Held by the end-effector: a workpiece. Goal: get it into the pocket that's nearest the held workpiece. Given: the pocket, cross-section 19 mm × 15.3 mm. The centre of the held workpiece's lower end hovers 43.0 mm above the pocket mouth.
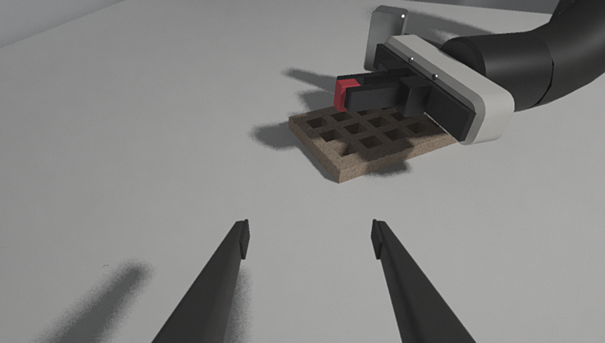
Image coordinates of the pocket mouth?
[345, 149]
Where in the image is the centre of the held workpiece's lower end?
[344, 107]
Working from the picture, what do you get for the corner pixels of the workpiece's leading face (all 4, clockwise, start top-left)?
[334, 105], [350, 103], [355, 109], [339, 111]
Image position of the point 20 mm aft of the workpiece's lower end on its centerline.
[348, 83]
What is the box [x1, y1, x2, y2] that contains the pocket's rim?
[331, 142, 359, 157]
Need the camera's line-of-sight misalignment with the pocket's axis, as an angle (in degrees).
54°
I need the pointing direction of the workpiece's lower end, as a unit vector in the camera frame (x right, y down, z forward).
[-0.04, 0.76, 0.65]
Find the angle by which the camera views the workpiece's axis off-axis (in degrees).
61°
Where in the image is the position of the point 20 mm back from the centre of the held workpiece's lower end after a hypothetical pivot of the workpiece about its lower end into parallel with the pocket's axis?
[348, 83]
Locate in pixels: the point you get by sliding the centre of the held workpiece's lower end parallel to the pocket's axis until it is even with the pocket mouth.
[339, 151]
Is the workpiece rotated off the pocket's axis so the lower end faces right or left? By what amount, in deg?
0°
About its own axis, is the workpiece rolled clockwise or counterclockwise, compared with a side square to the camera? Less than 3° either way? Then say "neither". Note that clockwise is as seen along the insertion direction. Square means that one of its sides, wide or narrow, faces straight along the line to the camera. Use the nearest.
counterclockwise
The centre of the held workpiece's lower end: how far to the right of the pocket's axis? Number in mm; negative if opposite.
-5.2
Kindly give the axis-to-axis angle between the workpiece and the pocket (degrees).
0°
